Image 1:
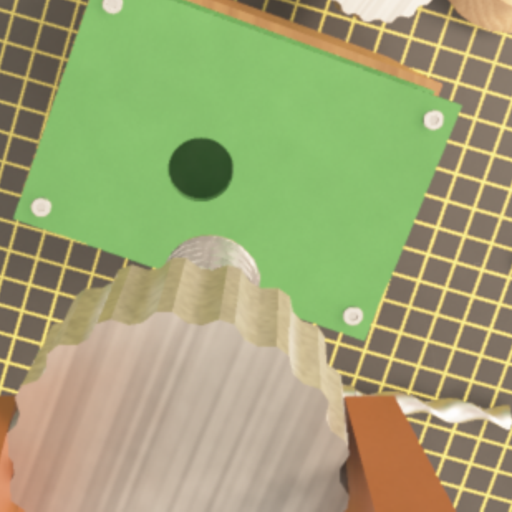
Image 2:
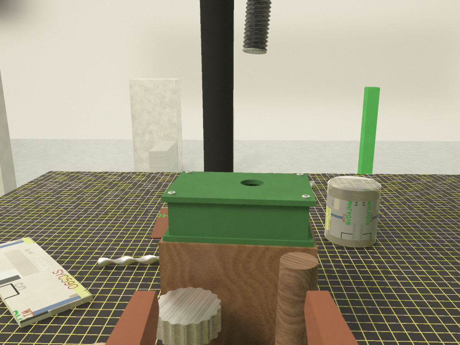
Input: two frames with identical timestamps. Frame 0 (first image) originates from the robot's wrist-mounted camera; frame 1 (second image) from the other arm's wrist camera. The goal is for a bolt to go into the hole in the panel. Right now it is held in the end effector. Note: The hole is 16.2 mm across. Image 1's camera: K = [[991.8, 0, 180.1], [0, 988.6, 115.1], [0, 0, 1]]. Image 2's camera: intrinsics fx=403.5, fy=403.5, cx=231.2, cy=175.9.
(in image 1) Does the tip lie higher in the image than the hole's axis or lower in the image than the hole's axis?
higher

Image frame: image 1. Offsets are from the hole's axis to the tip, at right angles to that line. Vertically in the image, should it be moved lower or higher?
Lower

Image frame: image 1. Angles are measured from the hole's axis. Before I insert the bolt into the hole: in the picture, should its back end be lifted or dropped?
Lifted

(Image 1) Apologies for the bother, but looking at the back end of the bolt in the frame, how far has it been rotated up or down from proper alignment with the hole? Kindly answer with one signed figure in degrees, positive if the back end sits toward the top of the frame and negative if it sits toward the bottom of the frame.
-5°

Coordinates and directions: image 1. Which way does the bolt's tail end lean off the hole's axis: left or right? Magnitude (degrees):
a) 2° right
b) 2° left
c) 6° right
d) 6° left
d

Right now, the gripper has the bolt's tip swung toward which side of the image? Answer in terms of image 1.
Right
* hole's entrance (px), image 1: (200, 169)
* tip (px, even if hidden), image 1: (210, 278)
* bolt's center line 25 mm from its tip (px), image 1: (196, 353)
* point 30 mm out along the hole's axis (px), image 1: (203, 199)
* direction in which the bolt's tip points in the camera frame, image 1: [0.11, -0.25, 0.96]
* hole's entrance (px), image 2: (252, 182)
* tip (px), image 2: (254, 52)
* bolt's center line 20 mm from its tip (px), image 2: (257, 19)
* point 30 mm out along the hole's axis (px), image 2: (252, 139)
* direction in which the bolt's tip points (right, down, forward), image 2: [-0.08, 0.99, 0.14]
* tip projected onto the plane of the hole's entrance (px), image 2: (252, 183)
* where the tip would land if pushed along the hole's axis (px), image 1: (200, 166)
